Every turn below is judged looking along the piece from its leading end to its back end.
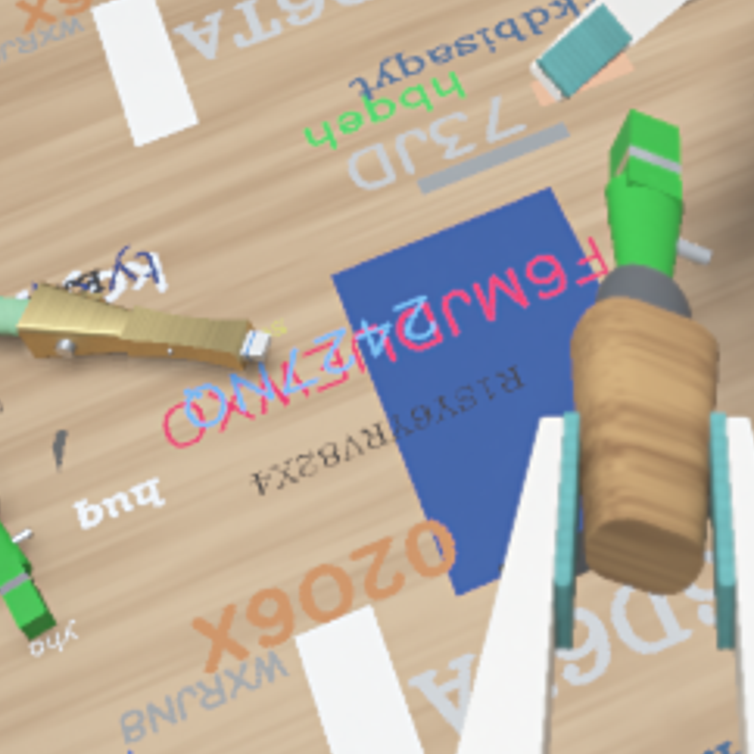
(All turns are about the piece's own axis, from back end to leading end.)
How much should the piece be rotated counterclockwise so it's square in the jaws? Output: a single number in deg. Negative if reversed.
-24
